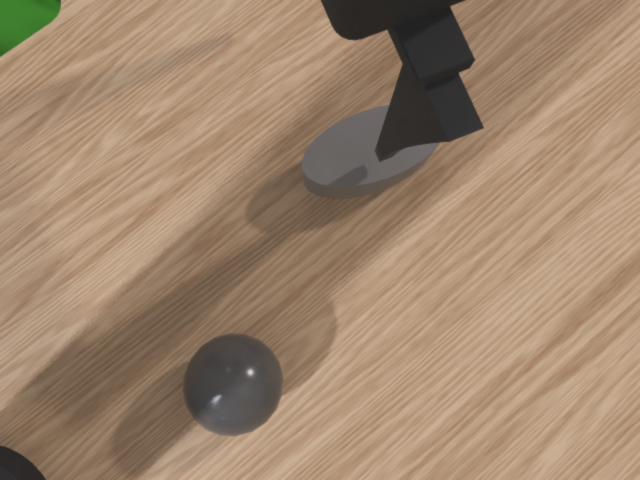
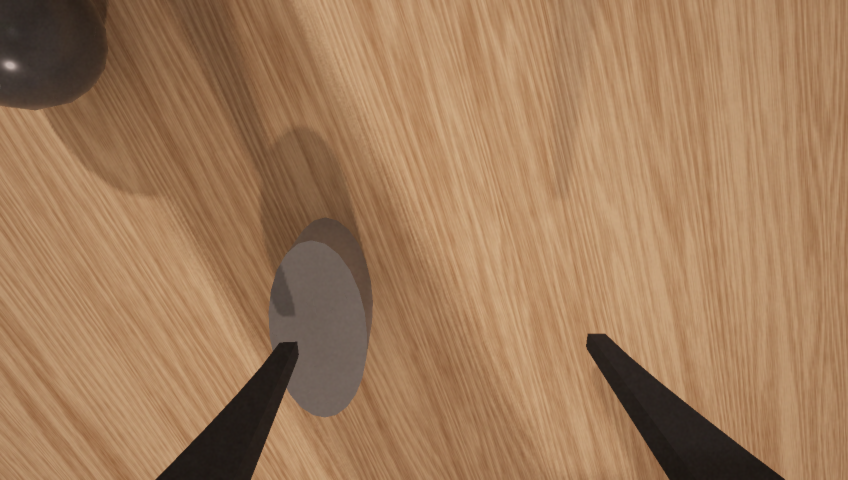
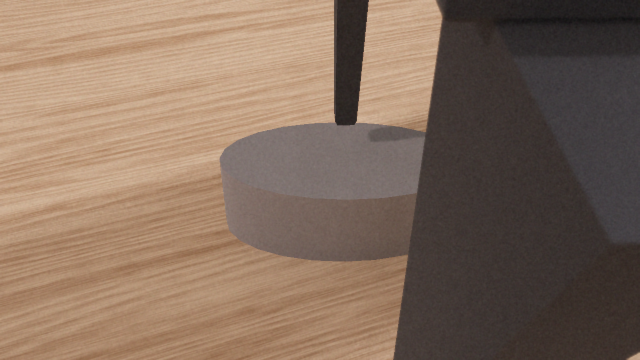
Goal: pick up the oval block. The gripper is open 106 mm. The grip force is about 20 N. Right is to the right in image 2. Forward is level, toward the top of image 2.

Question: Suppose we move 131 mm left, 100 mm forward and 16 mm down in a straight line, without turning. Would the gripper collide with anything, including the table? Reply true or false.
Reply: false
